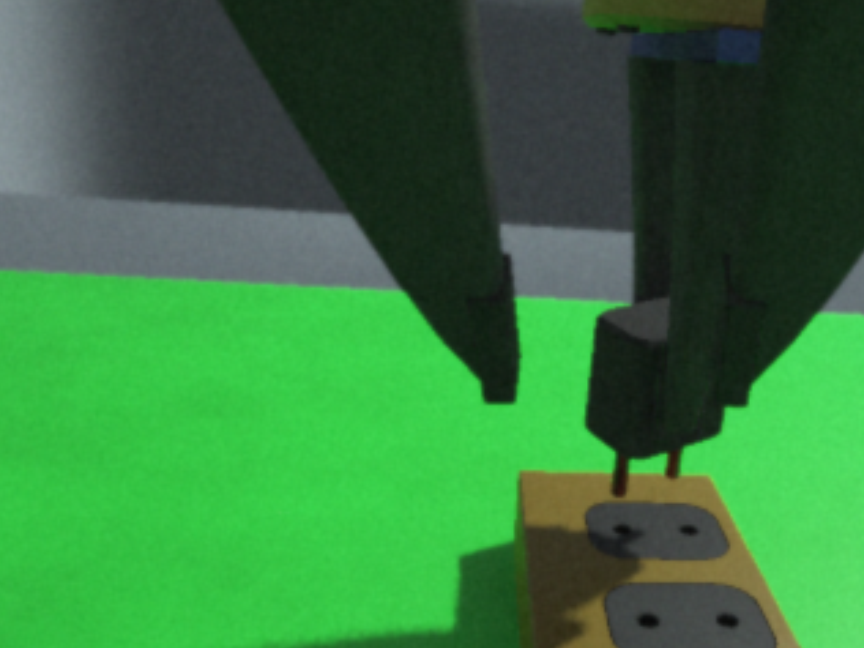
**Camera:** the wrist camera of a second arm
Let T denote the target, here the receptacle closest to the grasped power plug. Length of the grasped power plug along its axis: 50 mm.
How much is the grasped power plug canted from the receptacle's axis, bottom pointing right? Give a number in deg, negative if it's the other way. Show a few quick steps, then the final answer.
Bottom at [645, 485]
30 mm back along its center line: [659, 386]
If it were straight, that would be at [657, 382]
The difference has a component of 2.9 px right
At about 3.83 px/mm, that's 2.9 / 3.83 = 0.8 mm
Its top leans asin(0.8 / 30) = 2° that way, so its bottom points left
So: -2
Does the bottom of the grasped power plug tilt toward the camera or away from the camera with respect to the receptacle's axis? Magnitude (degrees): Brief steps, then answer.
If it were straight, the grasped power plug would be seen about 64° from end-on
It's seen about 58° from end-on
Its top leans 64 - 58 = 6° toward the camera, so its bottom points away from the camera
So: away, 6 deg
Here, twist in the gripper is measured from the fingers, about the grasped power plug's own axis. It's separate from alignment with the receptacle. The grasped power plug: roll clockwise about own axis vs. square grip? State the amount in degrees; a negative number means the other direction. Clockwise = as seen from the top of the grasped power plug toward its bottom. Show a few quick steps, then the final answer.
Across its bottom, its midline runs from [612, 496] to [677, 474]
Square in the fingers, that would run from [603, 484] to [686, 486]
So it's rolled about 30° counterclockwise
So: -30
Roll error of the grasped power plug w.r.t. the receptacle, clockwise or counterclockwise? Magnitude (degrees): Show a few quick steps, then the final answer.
Across its bottom, its midline runs from [612, 496] to [677, 474]
Matched to the receptacle, that would run from [603, 484] to [686, 486]
So it's rolled about 30° counterclockwise
So: counterclockwise, 30 deg
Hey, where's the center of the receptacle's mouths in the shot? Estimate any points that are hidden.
[655, 529]
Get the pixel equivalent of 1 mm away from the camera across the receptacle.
1.8
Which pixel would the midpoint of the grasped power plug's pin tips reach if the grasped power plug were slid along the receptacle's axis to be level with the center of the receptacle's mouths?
[640, 529]
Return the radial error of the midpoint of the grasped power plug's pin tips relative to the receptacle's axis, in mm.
4.3 mm
